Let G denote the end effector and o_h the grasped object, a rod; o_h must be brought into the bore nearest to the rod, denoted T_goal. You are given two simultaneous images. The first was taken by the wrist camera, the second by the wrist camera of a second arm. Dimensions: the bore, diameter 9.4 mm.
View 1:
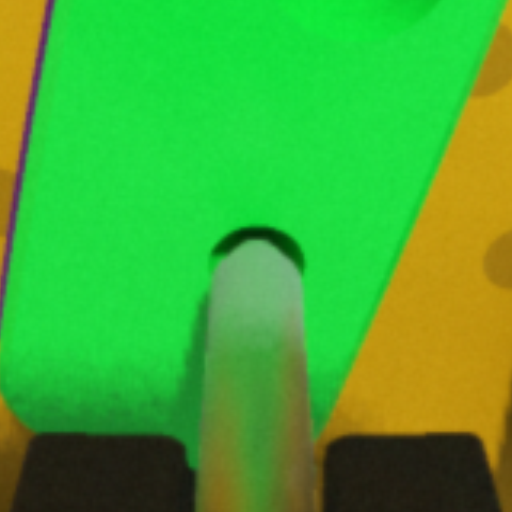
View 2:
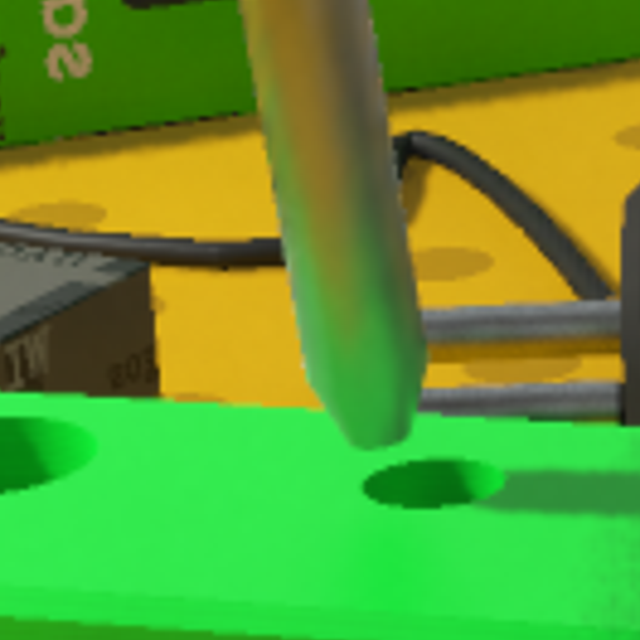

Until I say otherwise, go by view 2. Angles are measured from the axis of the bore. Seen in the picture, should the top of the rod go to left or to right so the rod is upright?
right
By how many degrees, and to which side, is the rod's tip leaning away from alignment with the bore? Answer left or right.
5 degrees, right
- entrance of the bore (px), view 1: (256, 265)
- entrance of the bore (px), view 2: (433, 483)
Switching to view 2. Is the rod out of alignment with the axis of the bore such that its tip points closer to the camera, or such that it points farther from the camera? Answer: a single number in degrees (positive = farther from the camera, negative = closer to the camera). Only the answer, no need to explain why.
2
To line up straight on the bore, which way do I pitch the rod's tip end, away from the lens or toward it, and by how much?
Toward the lens, 2°
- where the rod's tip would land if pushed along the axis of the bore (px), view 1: (254, 237)
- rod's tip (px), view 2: (379, 437)
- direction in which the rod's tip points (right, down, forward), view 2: [0.17, 0.90, 0.40]
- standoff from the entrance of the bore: 3.3 mm
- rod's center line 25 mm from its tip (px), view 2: (315, 70)
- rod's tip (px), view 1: (256, 258)
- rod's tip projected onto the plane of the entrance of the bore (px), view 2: (382, 485)
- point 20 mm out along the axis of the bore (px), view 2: (413, 187)
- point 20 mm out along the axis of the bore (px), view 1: (265, 414)
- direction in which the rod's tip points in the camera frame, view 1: [0.00, -0.49, 0.87]
